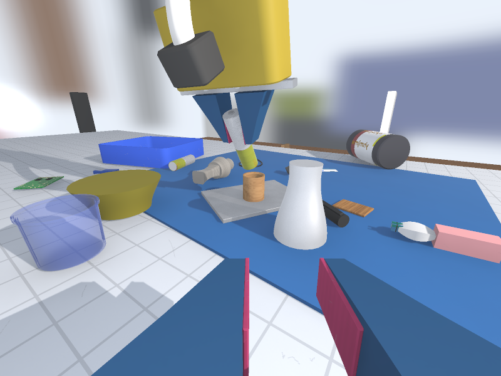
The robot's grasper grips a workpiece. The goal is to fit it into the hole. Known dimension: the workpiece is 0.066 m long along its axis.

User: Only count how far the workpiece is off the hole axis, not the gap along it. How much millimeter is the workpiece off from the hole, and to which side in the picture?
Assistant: 4 mm to the left
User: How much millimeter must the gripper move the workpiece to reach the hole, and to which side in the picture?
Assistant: 4 mm to the right
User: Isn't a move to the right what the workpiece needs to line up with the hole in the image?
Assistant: Yes
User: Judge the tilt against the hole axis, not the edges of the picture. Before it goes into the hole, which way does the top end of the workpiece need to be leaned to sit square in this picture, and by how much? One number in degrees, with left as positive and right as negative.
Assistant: -16°
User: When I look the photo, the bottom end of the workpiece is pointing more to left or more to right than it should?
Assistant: right
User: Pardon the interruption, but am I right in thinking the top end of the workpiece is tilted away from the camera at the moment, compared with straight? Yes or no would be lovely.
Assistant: No
